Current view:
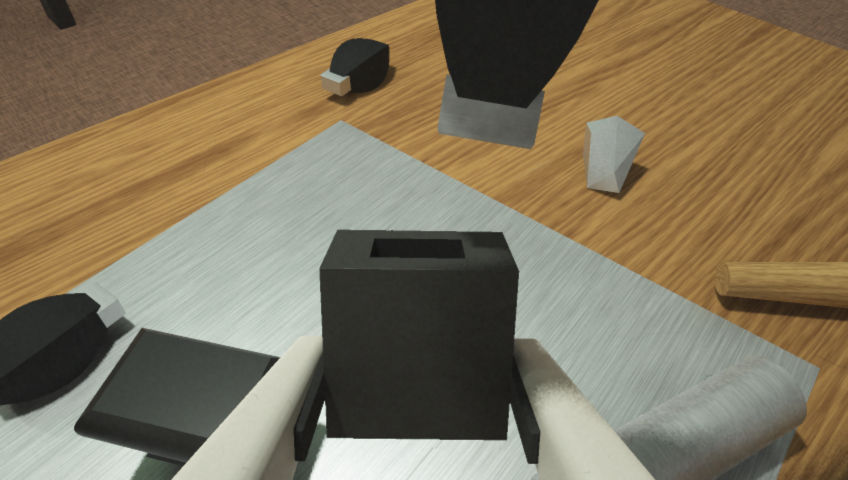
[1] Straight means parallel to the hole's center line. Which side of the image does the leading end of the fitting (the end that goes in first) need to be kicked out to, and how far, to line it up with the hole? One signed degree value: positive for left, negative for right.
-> -8°

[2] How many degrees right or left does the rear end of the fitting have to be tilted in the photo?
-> 8° left.

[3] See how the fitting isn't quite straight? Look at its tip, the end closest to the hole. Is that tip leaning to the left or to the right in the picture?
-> Left

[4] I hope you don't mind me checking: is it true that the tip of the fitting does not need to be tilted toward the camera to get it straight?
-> Yes

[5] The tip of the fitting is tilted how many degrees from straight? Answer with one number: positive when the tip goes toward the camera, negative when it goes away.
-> +8°

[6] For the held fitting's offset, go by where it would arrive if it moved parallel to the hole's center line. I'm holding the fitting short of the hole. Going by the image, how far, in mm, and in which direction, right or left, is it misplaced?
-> 10.5 mm, right
